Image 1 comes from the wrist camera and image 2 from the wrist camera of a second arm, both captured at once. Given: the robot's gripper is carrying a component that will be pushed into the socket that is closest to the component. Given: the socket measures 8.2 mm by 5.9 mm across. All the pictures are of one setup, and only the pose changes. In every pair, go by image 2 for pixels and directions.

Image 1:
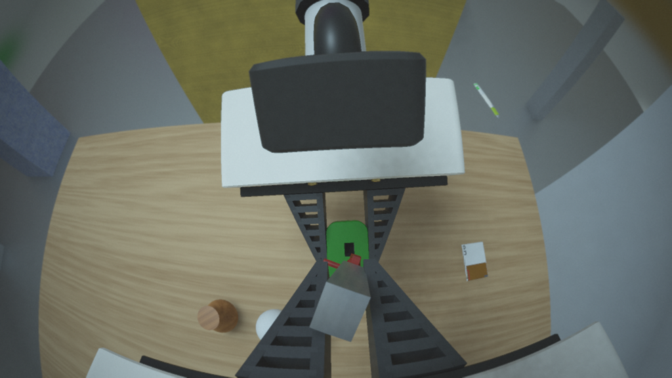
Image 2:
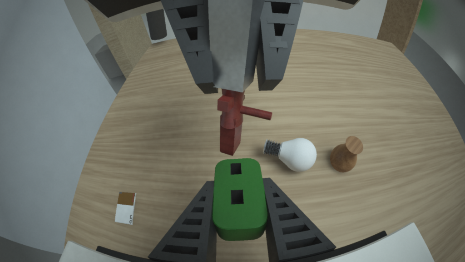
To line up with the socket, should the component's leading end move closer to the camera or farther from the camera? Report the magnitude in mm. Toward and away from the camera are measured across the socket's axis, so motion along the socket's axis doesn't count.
1 mm closer
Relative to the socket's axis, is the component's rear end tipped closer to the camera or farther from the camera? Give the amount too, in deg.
1° farther
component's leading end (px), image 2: (230, 148)
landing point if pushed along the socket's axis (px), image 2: (234, 194)

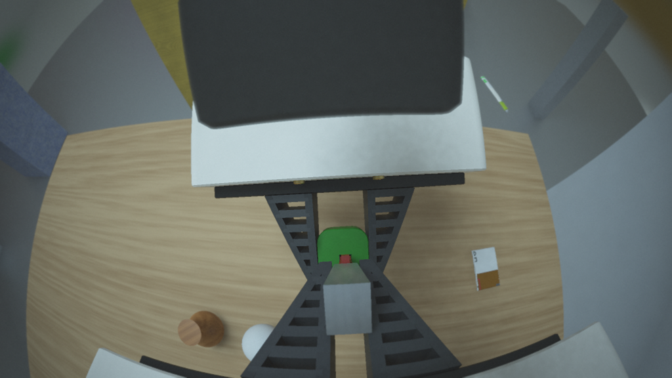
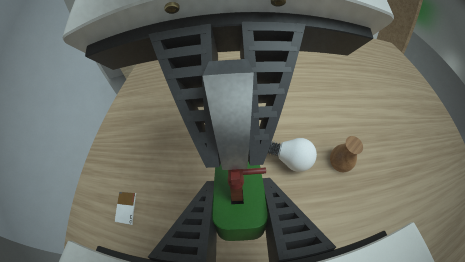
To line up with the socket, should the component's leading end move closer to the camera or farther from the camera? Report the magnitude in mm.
0 mm
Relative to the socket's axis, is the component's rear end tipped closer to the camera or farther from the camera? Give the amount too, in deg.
0°
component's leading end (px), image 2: (236, 195)
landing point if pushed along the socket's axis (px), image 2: (237, 196)

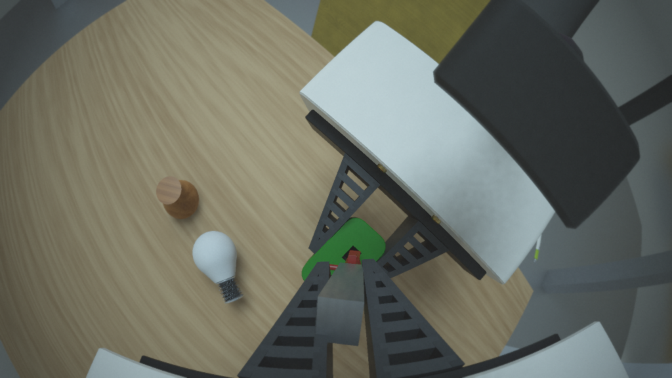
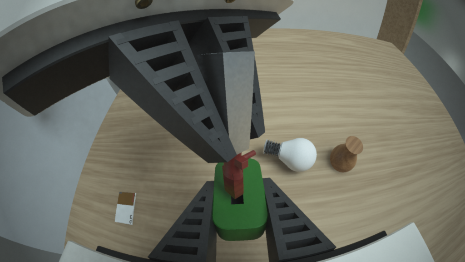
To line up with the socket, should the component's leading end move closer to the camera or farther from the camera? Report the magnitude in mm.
1 mm farther
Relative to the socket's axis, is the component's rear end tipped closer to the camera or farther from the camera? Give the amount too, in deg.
10° farther
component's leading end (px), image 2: (234, 192)
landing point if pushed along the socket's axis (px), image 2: (234, 198)
